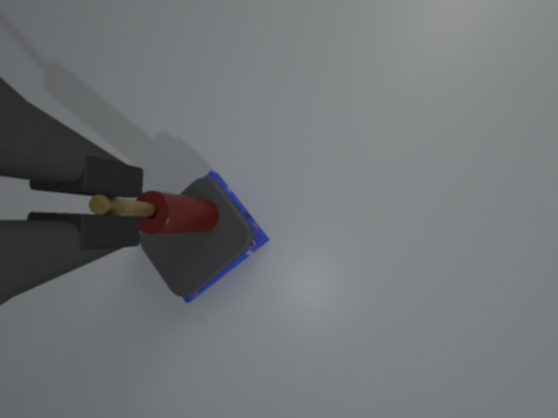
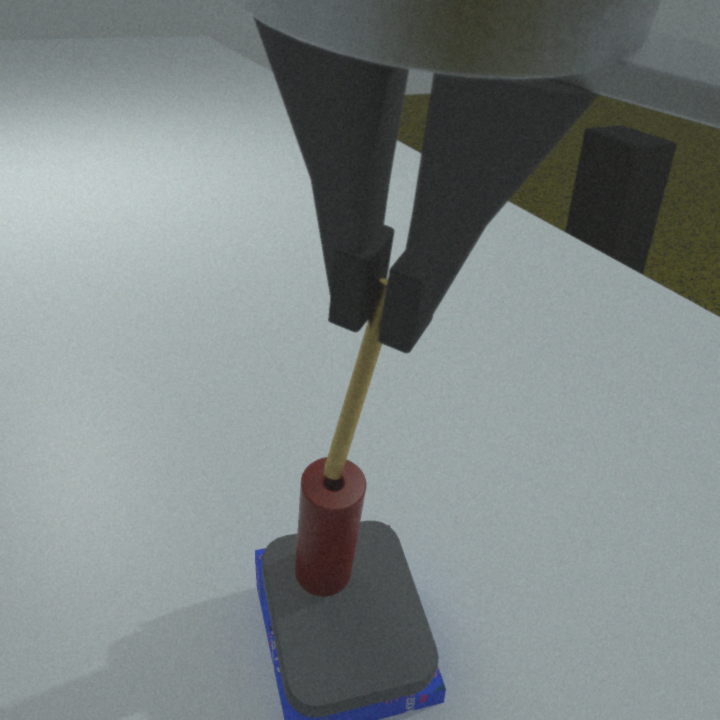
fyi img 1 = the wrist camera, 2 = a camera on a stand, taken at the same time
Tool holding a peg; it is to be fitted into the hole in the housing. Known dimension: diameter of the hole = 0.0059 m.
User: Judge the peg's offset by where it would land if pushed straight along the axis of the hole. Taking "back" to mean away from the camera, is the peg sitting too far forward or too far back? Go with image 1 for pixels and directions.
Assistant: too far forward
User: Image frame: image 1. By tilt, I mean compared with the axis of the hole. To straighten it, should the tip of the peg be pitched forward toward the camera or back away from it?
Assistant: The tip should be pitched forward toward the camera.
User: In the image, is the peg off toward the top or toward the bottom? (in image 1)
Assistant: Top
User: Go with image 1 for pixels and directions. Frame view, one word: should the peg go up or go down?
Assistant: down
